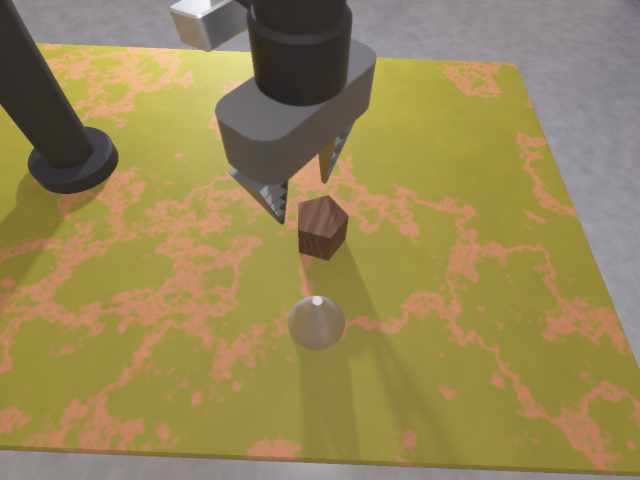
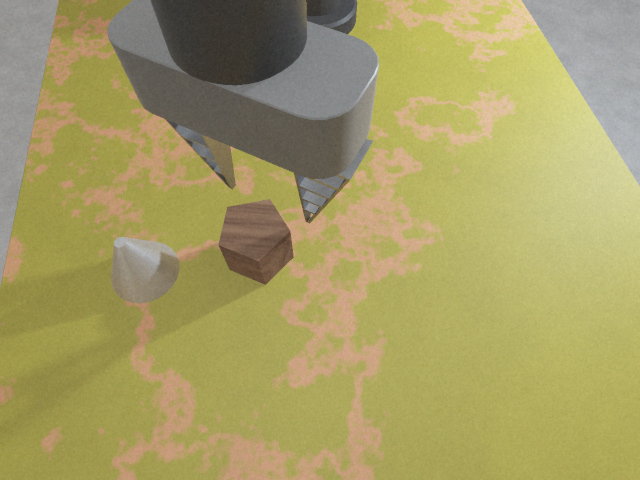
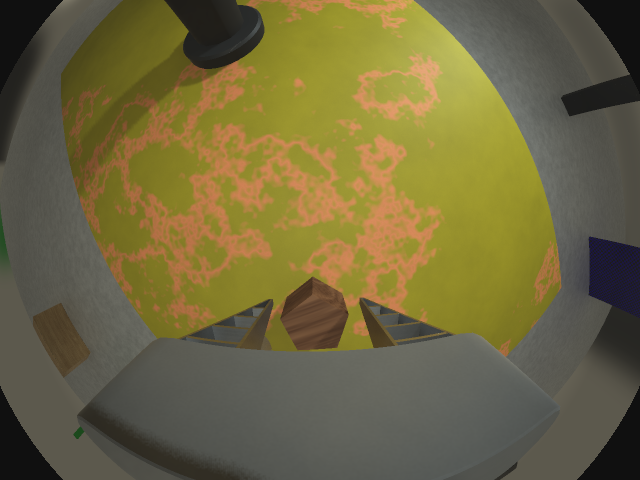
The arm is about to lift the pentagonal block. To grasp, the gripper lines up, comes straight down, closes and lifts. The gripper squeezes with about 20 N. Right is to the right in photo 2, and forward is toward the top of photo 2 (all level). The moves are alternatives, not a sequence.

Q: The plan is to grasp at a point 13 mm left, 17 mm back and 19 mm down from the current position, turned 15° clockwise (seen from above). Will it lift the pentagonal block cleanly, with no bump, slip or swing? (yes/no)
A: yes

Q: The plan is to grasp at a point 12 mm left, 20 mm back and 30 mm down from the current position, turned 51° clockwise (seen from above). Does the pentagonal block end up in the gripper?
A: Yes

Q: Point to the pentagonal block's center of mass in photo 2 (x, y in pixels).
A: (256, 241)
